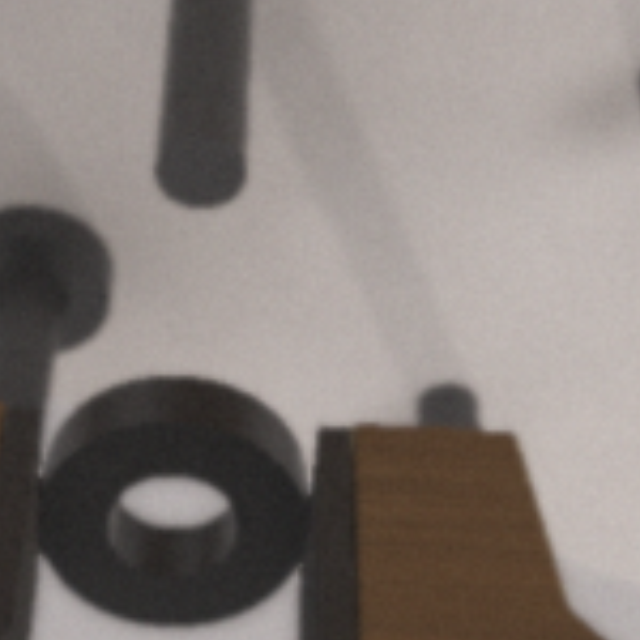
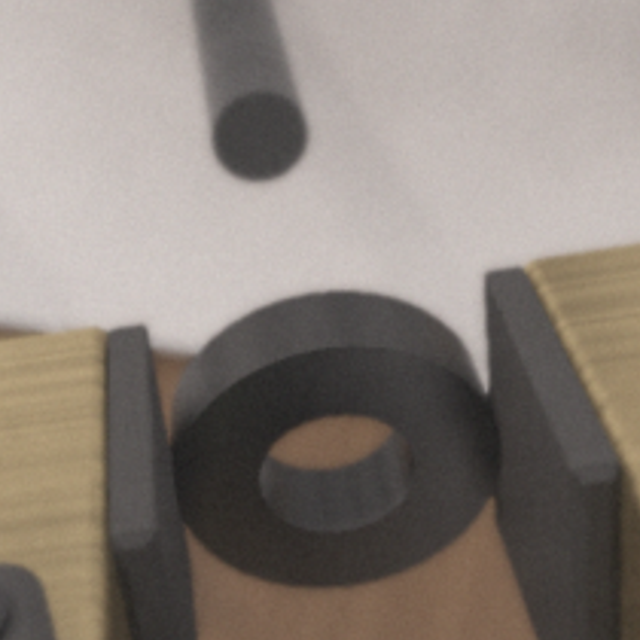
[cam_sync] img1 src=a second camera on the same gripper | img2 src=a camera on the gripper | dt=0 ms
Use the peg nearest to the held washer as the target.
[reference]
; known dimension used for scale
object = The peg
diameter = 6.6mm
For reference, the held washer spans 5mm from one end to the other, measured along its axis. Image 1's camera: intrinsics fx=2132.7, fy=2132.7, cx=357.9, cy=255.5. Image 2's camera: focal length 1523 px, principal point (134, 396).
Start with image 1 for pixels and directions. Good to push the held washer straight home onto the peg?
No. Tilt the held washer's tail end 7° away from the camera, pivoting on its leading end. Shift the held washer 1.5 mm away from the camera. Then push it straight on.
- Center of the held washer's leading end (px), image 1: (175, 477)
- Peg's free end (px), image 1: (200, 173)
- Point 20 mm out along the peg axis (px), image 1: (188, 365)
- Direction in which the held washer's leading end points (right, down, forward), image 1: [-0.03, -0.55, 0.83]
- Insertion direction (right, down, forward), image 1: [-0.02, -0.65, 0.76]
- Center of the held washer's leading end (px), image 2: (324, 413)
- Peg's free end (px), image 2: (260, 138)
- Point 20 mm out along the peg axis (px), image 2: (291, 280)
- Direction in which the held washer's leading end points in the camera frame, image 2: [-0.03, -0.64, 0.77]
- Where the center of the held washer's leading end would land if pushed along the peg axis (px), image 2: (267, 158)
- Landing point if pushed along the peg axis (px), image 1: (197, 156)

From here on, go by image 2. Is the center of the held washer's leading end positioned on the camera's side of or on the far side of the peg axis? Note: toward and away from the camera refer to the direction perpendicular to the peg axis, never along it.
Far side

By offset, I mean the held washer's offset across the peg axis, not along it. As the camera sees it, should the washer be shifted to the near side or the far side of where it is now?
the near side
